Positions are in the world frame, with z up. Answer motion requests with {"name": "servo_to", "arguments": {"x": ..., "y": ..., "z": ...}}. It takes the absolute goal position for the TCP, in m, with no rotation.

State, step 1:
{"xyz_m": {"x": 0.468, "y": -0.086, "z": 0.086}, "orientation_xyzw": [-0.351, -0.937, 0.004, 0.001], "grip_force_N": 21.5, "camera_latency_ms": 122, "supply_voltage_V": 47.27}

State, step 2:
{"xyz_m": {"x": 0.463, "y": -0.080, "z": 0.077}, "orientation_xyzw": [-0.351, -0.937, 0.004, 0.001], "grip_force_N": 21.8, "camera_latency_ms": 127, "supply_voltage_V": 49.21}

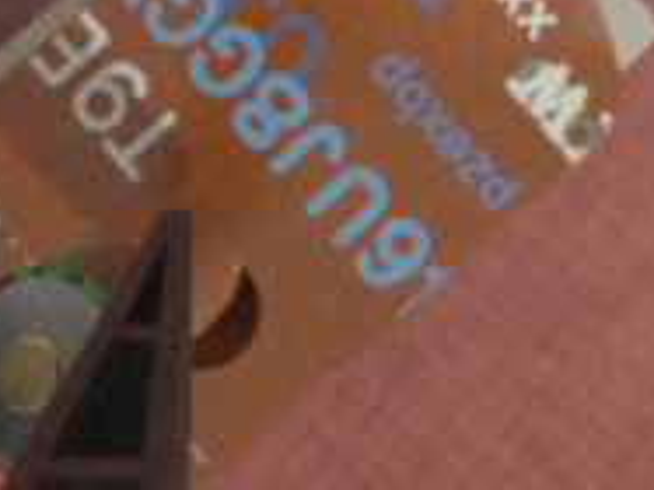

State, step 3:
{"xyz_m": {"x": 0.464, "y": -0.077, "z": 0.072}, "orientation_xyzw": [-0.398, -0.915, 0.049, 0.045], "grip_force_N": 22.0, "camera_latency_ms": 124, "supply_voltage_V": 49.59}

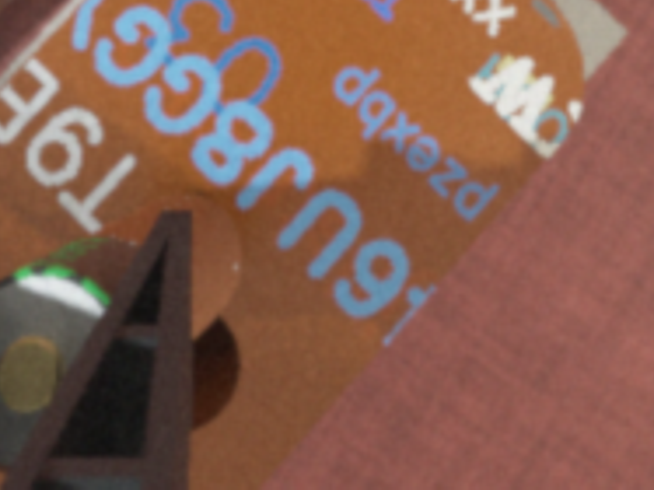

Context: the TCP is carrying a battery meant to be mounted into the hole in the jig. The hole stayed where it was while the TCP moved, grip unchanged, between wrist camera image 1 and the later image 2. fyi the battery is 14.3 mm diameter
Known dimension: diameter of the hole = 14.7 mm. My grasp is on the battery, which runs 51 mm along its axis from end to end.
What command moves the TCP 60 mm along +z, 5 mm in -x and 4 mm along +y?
{"name": "servo_to", "arguments": {"x": 0.459, "y": -0.073, "z": 0.132}}
